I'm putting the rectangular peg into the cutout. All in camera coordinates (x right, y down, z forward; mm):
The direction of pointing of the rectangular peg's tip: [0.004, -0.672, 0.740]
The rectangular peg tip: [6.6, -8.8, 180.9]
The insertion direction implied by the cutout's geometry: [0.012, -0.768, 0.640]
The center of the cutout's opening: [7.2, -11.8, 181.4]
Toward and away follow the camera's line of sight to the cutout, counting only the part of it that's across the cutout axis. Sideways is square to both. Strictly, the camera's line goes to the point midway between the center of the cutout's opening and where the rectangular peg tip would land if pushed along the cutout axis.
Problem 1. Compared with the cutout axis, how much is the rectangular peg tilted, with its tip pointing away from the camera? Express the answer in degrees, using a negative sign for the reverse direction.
8

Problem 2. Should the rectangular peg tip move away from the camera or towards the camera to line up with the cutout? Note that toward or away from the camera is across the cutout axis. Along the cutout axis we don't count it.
towards

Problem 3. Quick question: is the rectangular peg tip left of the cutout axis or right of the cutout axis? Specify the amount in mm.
left, 1 mm

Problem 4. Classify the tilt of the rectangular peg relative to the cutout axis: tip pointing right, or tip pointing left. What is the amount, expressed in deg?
left, 1°
